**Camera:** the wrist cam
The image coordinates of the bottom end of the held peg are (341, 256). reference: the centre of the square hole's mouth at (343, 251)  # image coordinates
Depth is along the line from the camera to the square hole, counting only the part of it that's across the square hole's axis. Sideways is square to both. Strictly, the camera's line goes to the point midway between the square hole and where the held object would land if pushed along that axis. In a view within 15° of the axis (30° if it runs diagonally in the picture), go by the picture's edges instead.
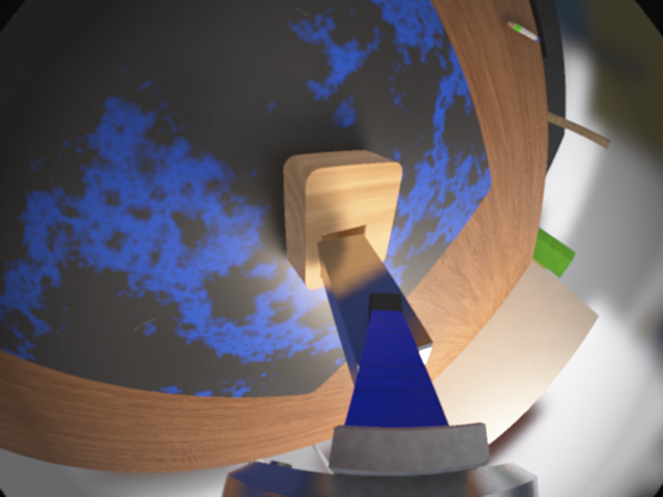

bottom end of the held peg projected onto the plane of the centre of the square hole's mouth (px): (335, 250)
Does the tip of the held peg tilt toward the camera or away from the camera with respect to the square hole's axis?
away
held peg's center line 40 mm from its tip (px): (364, 308)
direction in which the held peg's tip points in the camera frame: [-0.20, -0.54, 0.82]
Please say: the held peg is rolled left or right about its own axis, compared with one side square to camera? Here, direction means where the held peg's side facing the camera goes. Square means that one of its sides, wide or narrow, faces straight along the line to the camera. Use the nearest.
right
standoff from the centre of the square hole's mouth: 6.7 mm
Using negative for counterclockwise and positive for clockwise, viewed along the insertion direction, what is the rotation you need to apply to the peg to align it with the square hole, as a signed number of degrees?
+6°
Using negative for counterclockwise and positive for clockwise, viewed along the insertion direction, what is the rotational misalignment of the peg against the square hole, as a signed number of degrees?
-6°
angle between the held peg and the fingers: 20 deg
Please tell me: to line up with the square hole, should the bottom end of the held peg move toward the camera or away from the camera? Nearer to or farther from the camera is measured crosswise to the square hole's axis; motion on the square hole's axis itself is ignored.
away
